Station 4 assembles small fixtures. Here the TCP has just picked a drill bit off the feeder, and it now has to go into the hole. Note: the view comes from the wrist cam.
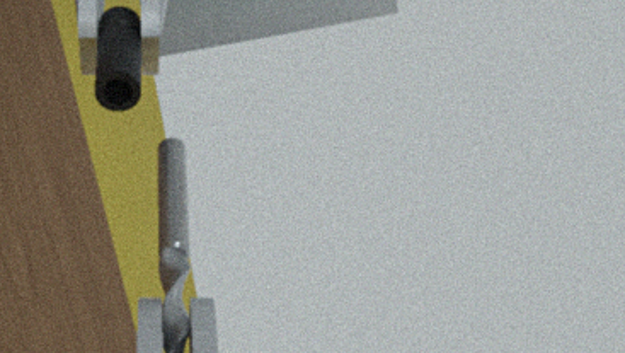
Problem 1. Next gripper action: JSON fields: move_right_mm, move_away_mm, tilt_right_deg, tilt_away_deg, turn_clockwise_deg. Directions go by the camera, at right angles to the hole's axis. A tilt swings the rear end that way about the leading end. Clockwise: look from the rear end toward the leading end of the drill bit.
{"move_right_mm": -8.7, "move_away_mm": -7.5, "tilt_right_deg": 0, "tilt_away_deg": -2, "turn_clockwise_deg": 0}
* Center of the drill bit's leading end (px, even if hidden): (171, 147)
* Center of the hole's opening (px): (117, 92)
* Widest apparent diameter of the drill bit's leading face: 23 px
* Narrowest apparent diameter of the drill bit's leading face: 18 px
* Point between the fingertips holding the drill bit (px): (175, 318)
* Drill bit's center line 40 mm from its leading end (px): (175, 323)
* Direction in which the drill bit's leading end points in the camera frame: [-0.01, -0.62, 0.78]
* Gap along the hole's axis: 4.9 mm
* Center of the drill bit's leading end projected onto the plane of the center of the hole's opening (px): (171, 130)
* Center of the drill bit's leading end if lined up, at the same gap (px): (117, 108)
